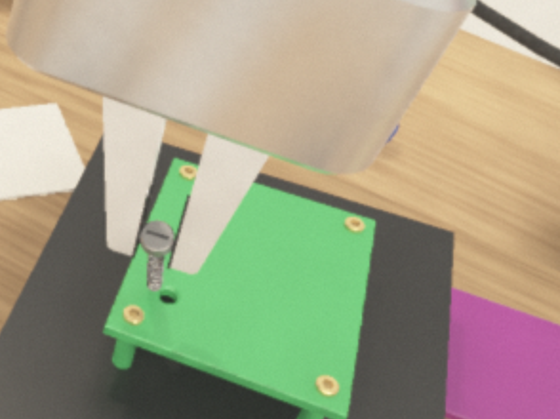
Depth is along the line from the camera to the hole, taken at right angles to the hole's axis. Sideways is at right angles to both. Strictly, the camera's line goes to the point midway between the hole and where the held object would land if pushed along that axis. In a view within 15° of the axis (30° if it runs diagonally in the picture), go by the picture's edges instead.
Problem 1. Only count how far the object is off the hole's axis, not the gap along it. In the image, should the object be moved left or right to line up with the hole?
Right

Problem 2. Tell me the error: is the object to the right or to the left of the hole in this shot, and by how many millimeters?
To the left, 4.0 millimeters

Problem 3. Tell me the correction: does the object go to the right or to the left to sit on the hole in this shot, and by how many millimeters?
To the right, 4.0 millimeters

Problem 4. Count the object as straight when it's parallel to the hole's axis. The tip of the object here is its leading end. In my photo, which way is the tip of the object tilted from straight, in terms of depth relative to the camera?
Away from the camera

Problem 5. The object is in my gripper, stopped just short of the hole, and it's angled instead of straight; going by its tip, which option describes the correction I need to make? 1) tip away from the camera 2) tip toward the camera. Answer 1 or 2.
2

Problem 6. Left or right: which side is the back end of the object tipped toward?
Left

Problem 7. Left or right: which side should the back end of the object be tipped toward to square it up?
Right

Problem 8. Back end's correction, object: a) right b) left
a
